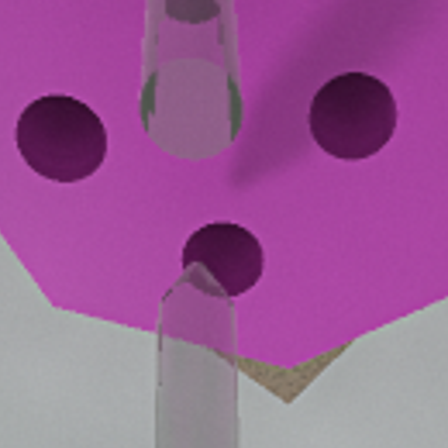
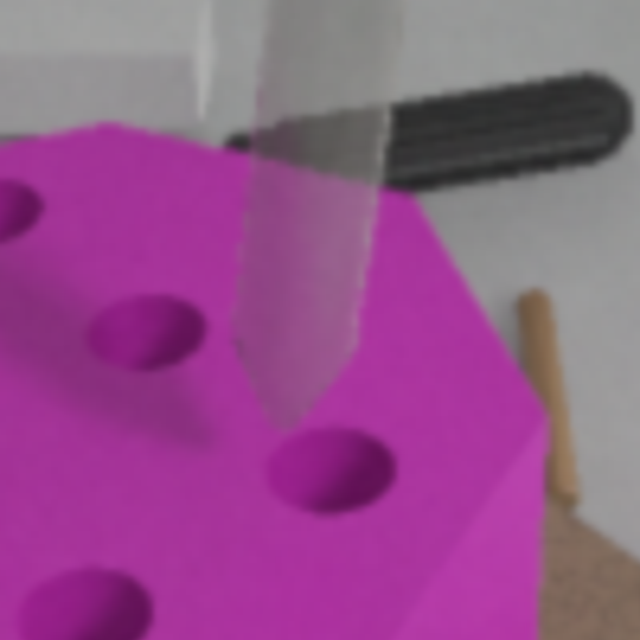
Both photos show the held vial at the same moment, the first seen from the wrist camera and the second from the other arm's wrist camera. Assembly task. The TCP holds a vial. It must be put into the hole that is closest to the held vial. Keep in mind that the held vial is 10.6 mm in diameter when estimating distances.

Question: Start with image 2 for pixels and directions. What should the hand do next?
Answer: Tilt the vial's rear end 8.3° to the left and 2.3° away from the viewer, pivoting on its leading end. Shift the vial 4.2 mm to the right and 3.1 mm away from the viewer. Then guide it straight in.
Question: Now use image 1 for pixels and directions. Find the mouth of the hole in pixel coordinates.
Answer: (223, 260)
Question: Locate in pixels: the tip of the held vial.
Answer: (196, 269)
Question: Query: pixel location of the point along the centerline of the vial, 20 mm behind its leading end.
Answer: (196, 364)
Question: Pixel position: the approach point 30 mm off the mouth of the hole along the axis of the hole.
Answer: (228, 372)
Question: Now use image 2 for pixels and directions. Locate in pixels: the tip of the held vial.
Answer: (282, 420)
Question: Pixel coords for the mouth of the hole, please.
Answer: (330, 469)
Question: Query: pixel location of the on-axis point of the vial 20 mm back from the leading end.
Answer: (305, 240)
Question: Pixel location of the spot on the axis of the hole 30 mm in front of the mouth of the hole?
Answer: (318, 198)
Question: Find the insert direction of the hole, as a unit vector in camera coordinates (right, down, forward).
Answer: [0.08, 0.66, 0.75]
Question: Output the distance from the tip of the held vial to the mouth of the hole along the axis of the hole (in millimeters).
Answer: 8.9 mm
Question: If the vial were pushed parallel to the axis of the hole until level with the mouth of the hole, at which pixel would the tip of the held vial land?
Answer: (287, 494)
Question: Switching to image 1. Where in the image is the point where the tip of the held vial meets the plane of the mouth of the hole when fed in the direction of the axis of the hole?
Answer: (196, 239)
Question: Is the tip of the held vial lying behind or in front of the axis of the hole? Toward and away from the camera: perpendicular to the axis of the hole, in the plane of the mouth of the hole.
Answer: In front
